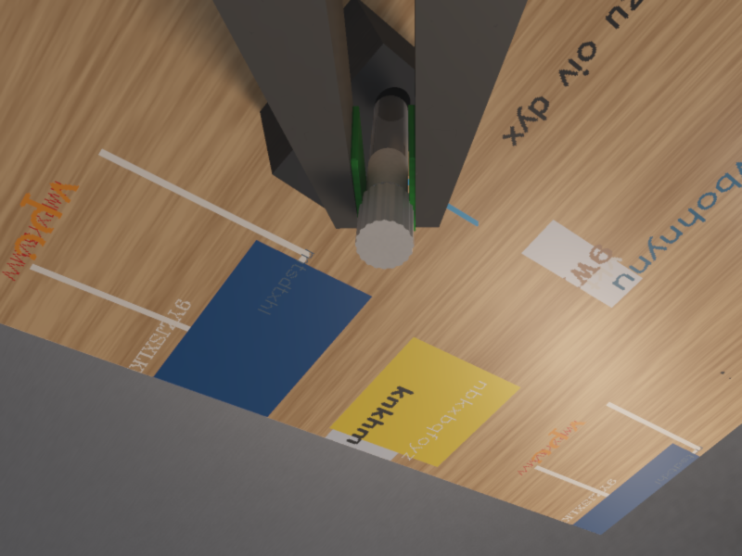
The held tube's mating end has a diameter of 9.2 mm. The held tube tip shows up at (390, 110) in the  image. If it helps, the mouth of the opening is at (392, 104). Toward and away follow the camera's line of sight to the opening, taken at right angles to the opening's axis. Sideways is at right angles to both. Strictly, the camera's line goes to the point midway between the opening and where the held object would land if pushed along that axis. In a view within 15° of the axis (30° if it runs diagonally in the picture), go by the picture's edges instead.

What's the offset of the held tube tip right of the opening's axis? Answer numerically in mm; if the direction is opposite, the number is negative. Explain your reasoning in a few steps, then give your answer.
Tip at (390, 110), opening at (392, 104)
Gap along the axis ≈ 2.9 mm
Pushed straight in, it lands at (388, 105)
Its miss has a component of 4.6 px left
Scale that way ≈ 3.75 px/mm
Offset = 4.6 / 3.75 = 1.2 mm
Answer: -1.2
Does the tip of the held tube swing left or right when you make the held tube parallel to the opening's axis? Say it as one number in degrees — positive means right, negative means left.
-11
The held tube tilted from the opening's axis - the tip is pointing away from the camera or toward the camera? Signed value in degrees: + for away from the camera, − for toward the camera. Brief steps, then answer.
Tip at (390, 110)
50 mm back along its center line: (386, 204)
If it were straight, that would be at (442, 208)
The difference has a component of 26.4 px toward the camera
At about 3.85 px/mm, that's 26.4 / 3.85 = 6.9 mm
Its tail end leans asin(6.9 / 50) = 8° that way, so its tip points away from the camera
Answer: 8
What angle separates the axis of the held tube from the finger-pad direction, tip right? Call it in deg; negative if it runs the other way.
0
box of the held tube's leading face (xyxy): [375, 95, 406, 124]
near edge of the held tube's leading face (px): (384, 97)
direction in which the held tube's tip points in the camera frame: [0.04, -0.58, 0.81]
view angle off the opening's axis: 28°
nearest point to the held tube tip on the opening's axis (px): (395, 108)
